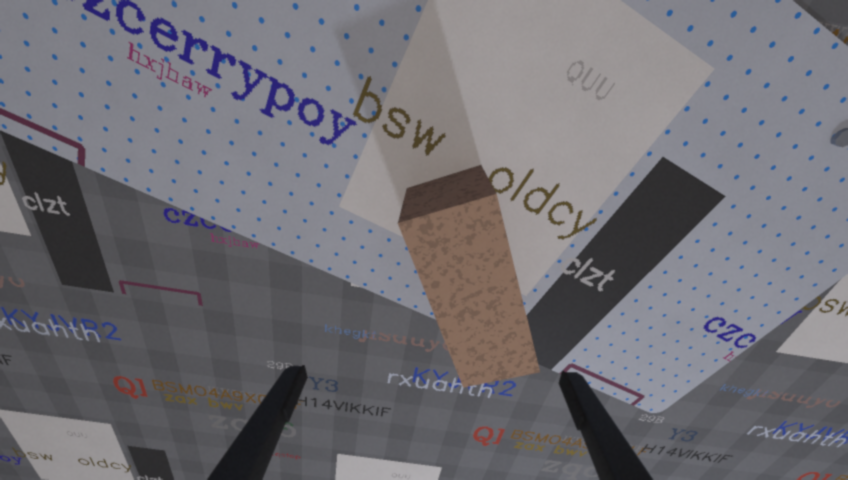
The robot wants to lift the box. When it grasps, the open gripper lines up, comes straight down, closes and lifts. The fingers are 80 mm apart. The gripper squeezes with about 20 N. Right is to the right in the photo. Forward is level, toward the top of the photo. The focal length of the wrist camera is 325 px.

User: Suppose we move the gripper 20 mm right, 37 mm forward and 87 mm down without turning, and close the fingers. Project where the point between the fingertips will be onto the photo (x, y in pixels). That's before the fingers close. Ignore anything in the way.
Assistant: [473, 180]

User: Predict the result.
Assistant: It slips out as the fingers close.
